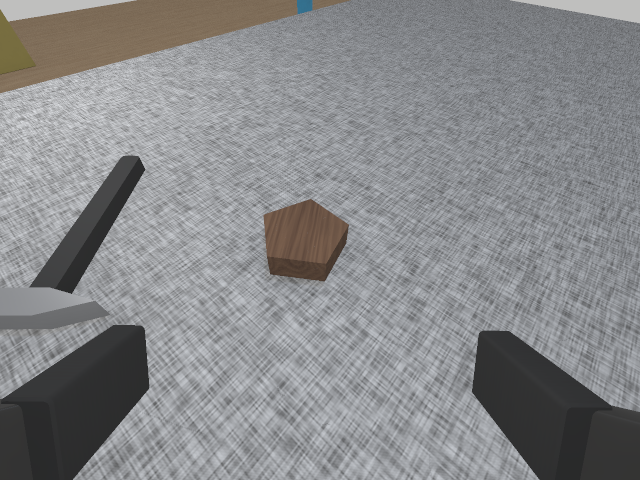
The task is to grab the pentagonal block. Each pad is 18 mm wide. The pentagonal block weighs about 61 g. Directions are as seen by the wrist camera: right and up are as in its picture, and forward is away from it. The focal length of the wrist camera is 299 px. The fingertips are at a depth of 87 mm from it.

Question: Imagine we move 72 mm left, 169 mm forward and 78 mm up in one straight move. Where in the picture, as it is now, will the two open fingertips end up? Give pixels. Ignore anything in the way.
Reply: [177, 188] and [288, 190]

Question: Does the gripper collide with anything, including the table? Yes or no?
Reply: No
